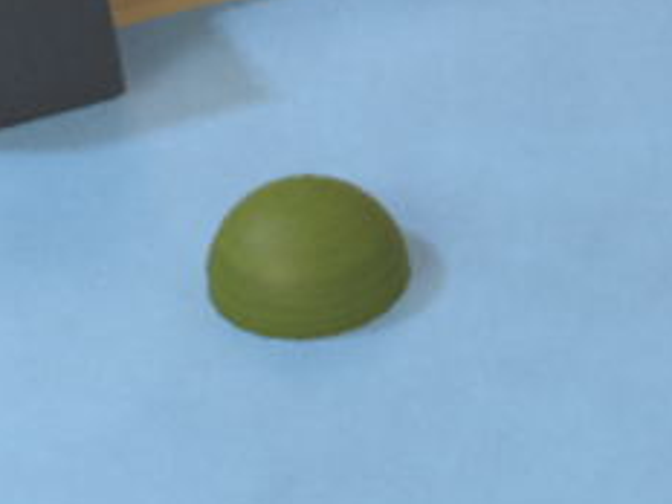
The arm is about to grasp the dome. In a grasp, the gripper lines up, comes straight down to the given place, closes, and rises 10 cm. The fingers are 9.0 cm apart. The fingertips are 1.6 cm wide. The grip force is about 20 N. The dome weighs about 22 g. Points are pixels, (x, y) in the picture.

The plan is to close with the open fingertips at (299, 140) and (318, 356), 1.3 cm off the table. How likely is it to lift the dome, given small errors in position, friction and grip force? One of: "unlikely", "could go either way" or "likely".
could go either way
